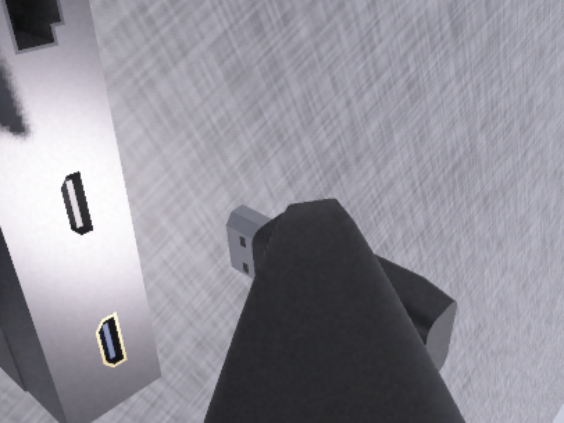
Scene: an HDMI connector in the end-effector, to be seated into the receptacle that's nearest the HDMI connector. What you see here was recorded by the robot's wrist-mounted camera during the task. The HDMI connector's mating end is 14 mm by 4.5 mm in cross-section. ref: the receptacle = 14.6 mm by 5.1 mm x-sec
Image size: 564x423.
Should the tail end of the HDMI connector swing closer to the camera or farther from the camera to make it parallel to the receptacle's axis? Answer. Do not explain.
closer
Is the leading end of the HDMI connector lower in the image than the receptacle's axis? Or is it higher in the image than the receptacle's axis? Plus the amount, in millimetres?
higher, 9.5 mm
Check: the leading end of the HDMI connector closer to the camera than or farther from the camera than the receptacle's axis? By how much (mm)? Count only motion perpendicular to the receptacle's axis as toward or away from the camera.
farther, 5.3 mm
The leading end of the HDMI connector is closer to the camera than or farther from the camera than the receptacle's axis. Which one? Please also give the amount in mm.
farther, 5.3 mm
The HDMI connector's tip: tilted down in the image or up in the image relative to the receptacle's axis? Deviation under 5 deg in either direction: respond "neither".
neither
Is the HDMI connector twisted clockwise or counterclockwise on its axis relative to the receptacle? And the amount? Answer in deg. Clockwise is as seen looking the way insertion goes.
counterclockwise, 5 deg
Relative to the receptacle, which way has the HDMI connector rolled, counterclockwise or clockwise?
counterclockwise
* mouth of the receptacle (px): [76, 205]
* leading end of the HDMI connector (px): [236, 240]
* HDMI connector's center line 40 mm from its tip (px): [420, 338]
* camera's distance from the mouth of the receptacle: 14.1 cm
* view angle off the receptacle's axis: 36 deg
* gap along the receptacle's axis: 39.6 mm
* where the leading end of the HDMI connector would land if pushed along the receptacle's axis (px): [115, 177]
